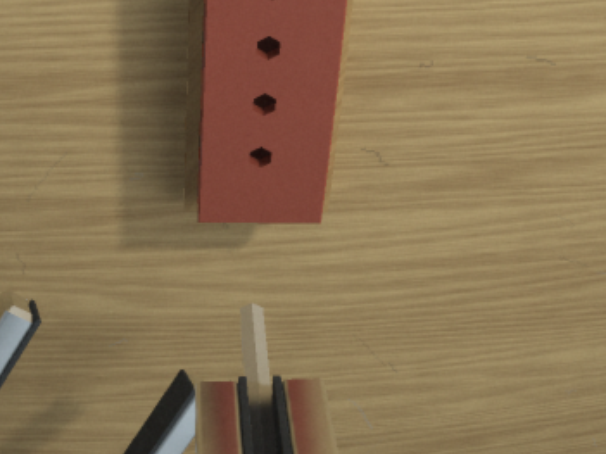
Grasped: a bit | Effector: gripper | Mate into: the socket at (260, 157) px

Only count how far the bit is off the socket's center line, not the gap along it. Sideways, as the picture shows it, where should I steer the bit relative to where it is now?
Further right

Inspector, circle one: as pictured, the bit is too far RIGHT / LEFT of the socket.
Left

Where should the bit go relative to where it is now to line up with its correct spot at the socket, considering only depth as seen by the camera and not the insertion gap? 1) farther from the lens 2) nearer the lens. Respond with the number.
2

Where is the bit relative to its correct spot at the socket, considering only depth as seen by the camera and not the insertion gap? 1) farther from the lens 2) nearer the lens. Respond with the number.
1
